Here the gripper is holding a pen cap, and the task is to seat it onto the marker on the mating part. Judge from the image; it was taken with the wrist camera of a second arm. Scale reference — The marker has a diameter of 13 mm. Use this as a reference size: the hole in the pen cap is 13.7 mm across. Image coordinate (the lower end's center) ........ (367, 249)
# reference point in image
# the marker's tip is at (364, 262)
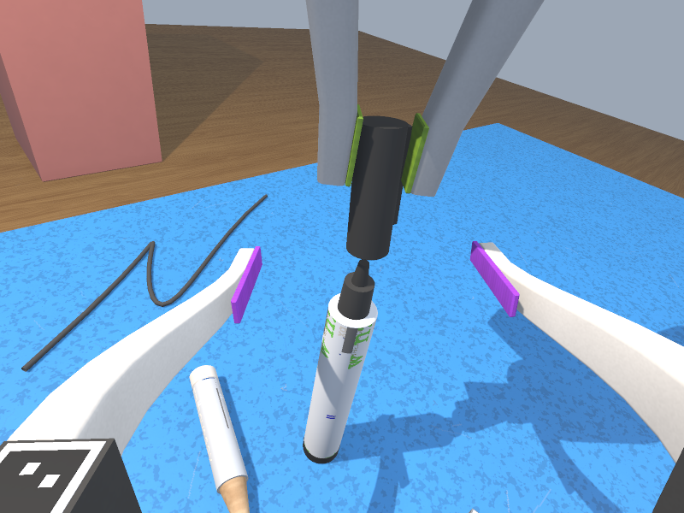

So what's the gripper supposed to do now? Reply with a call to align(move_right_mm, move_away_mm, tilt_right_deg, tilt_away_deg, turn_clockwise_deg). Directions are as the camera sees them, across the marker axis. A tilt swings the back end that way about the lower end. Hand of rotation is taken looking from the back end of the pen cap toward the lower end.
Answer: align(0.0, -3.1, 6, -4, 0)
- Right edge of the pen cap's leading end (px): (388, 252)
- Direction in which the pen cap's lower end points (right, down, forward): [-0.07, 0.84, 0.53]
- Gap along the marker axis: 3.9 mm
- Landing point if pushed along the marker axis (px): (365, 257)
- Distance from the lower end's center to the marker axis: 3.1 mm
